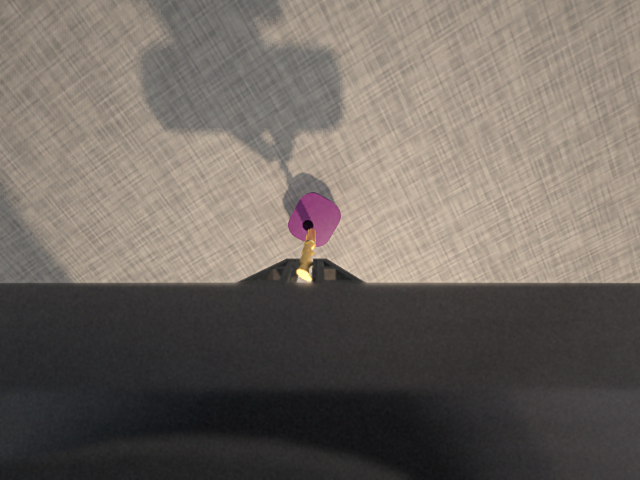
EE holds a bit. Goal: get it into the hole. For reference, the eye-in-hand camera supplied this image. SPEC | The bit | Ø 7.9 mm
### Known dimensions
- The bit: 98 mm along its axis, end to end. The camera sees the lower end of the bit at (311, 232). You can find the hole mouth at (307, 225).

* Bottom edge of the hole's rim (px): (307, 230)
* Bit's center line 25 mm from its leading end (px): (310, 239)
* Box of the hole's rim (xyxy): [302, 220, 312, 230]
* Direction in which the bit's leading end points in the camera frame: [0.00, -0.22, 0.97]

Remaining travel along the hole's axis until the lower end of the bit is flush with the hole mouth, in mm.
Unclear when looking along the axis: about 0 to 13 mm. A side view would help.
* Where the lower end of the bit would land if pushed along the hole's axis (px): (312, 231)

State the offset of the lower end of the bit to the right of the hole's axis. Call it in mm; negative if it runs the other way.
4

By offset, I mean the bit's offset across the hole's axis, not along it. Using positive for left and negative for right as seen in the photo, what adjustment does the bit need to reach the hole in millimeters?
+4 mm

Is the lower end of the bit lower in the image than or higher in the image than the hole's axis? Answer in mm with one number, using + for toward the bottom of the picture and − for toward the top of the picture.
5

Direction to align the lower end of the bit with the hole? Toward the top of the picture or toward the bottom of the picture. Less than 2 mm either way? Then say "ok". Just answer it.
Up
